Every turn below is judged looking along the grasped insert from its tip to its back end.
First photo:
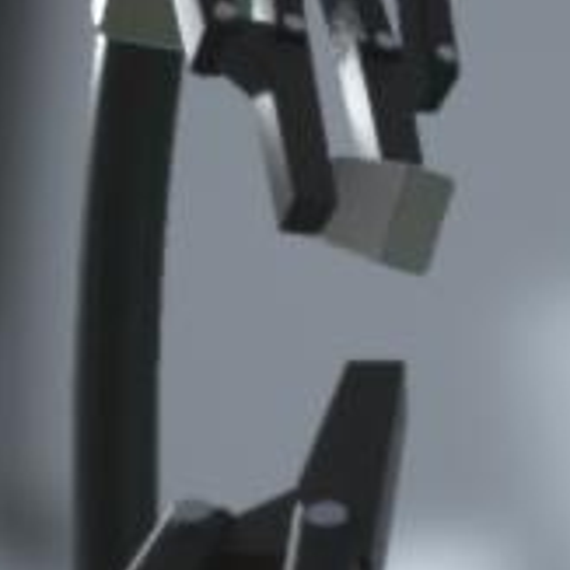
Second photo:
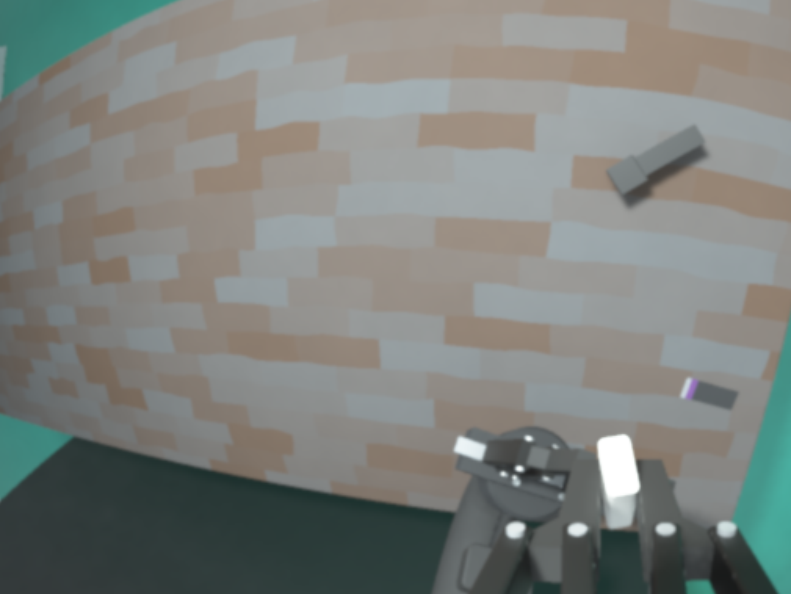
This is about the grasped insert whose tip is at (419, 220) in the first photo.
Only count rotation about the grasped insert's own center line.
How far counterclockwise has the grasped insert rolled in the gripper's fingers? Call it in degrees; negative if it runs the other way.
-10
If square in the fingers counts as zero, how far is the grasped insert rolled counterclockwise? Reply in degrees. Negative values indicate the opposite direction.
-10
